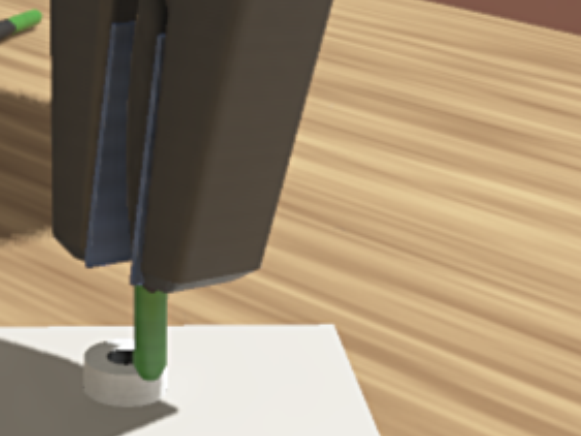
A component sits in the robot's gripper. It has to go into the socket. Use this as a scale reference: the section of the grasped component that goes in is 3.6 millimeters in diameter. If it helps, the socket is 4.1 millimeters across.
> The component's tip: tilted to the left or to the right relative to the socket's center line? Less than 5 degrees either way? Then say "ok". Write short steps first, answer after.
Tip at (150, 376)
30 mm back along its center line: (151, 102)
If it were straight, that would be at (151, 102)
The difference has a component of 0.0 px to the left
At about 10.0 px/mm, that's 0.0 / 10.0 = 0.0 mm
Its back end leans asin(0.0 / 30) = 0° that way
=> ok

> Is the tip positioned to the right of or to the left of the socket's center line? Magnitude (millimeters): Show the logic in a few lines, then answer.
Tip at (150, 376), socket at (125, 356)
Gap along the axis ≈ 0.2 mm
Pushed straight in, it lands at (150, 377)
Its miss has a component of 24.9 px to the right
Scale that way ≈ 9.49 px/mm
Offset = 24.9 / 9.49 = 2.6 mm
=> Right, 2.6 mm

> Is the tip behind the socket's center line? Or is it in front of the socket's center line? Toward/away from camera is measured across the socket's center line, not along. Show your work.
Tip at (150, 376), socket at (125, 356)
Gap along the axis ≈ 0.2 mm
Pushed straight in, it lands at (150, 377)
Its miss has a component of 20.3 px toward the viewer
Scale that way ≈ 4.16 px/mm
Offset = 20.3 / 4.16 = 4.9 mm
=> In front
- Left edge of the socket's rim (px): (106, 356)
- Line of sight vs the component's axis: 64 degrees
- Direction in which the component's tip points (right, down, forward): [0.02, 0.97, 0.25]
